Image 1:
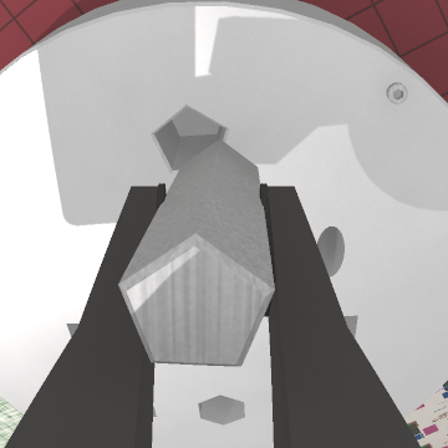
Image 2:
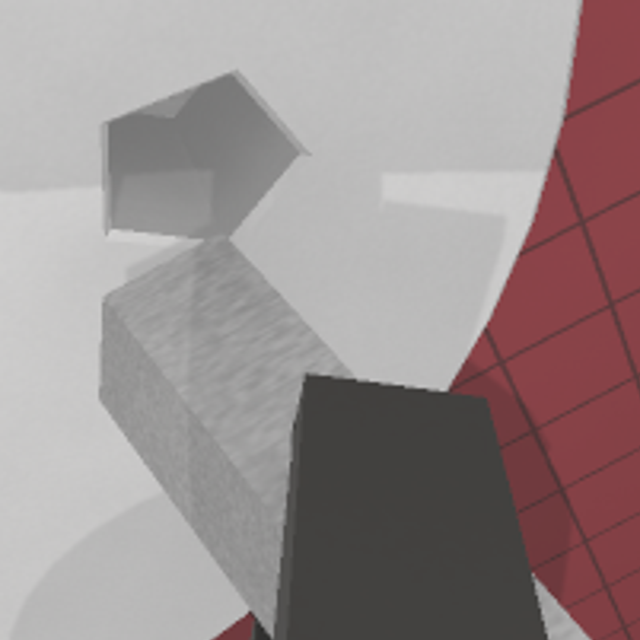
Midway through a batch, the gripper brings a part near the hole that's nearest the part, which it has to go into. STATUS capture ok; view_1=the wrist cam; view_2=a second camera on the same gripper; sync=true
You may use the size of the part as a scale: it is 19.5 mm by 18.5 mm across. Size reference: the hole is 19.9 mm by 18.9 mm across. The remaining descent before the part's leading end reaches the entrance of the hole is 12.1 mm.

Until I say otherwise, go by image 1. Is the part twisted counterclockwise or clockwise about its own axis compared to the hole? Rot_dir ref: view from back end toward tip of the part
Clockwise
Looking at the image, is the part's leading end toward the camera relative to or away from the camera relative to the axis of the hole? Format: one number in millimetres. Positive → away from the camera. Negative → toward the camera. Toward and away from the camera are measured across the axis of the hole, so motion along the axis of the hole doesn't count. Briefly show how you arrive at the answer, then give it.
Image 1: tip at [219, 177], hole at [190, 143]
Image 2: tip at [177, 319], hole at [197, 170]
Let g be the gap along the axis, d the offset away from image 1's camera, and s the offset to the right in image 1
s ≈ 8.6 mm
In image 1 it looks 7.5 mm out along the axis: 0.42 g + 0.91 d - 0.07 s = 7.5
In image 2 it looks 11.9 mm out along the axis: 0.6 g - 0.4 d + 0.7 s = 11.9
Solving: g = 12.0 mm, d = 3.3 mm
So: 3.3
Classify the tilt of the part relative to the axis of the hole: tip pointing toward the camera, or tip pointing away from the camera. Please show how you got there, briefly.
If it were straight, the part would be seen about 28° from end-on
It's seen about 13° from end-on
Its back end leans 28 - 13 = 15° toward the camera, so its tip points away from the camera
So: Away
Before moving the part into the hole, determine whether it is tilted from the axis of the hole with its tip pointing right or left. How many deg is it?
Right, 3°
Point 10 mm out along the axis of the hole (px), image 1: [188, 159]
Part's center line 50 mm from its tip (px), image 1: [207, 245]
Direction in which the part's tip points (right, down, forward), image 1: [0.05, -0.32, 0.95]
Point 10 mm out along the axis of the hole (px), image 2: [223, 231]
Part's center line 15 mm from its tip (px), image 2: [259, 419]
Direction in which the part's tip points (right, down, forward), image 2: [-0.55, -0.69, 0.48]
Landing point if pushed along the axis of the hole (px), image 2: [149, 242]
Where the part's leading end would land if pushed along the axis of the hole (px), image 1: [220, 157]
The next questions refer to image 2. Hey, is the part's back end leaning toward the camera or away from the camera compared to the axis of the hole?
Away
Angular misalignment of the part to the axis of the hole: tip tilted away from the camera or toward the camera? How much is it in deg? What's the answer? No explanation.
Toward, 4°
